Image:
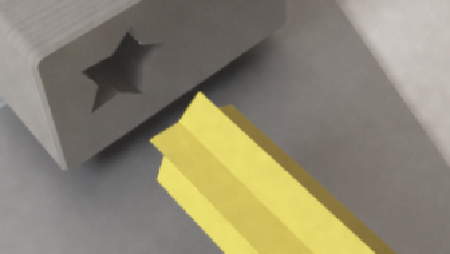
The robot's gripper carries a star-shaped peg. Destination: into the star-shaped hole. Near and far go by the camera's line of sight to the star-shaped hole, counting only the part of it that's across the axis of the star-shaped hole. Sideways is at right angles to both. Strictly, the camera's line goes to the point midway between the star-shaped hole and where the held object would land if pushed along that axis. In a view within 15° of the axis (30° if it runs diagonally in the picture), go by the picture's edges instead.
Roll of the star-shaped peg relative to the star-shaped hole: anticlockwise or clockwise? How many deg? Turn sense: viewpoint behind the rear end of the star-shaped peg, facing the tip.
0°
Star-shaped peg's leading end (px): (187, 132)
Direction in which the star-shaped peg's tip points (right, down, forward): [-0.67, -0.46, 0.58]
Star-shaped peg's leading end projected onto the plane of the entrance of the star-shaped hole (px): (123, 69)
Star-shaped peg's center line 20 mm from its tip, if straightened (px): (236, 180)
